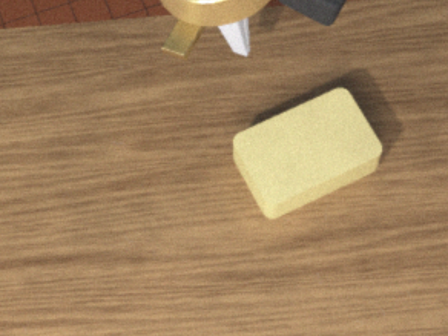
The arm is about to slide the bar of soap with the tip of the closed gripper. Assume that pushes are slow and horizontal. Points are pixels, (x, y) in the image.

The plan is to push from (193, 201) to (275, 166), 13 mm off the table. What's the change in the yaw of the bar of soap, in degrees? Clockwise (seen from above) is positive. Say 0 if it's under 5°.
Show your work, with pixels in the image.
In the image, it goes mostly right.
The center of mass is at (306, 152).
The push's line passes through the center of mass.
Pushing right, through the center of mass, slides it with almost no turn.
Answer: 0
